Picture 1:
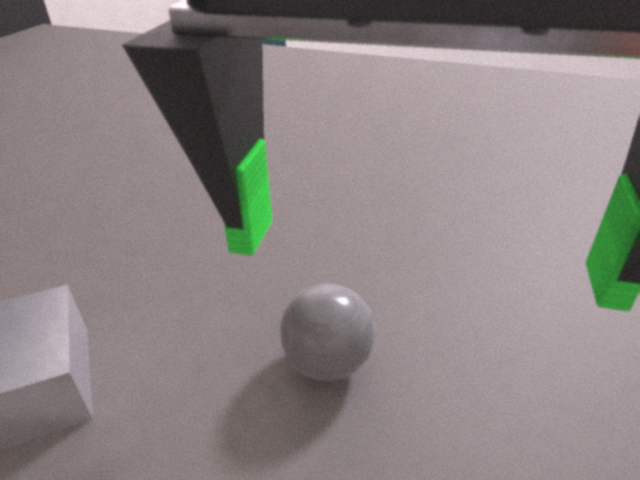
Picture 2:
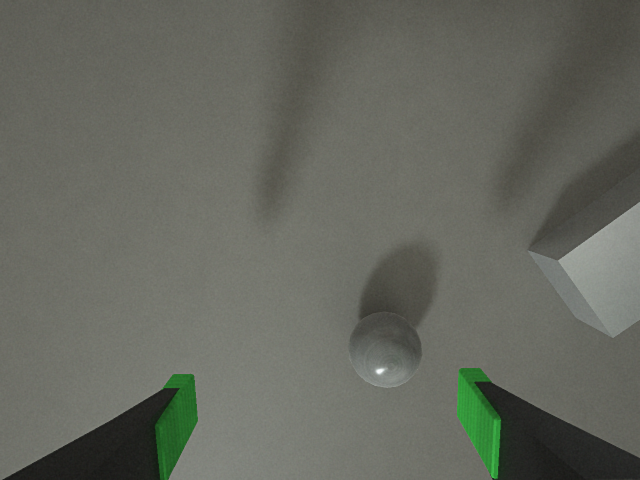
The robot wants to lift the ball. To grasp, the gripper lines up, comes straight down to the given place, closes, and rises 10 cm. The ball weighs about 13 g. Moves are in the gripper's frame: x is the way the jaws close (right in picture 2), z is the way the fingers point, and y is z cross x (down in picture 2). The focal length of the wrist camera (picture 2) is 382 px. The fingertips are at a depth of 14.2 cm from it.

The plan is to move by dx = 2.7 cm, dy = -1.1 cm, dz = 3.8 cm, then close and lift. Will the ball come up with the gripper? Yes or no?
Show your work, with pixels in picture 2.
Open fingertips: (278, 330) and (488, 325)
Their height above the table: 1.8 cm
Way in: clear.
The fingers overlap it by 1.6 cm from their tips.
Width at the pads: 3.2 cm
Once gripped, the pads press on it about 15° from head-on.
Weight: about 13 g
Center of mass: (384, 348), 1.0 cm horizontally from the middle of where it's gripped
The pads can hold that.
Answer: Yes
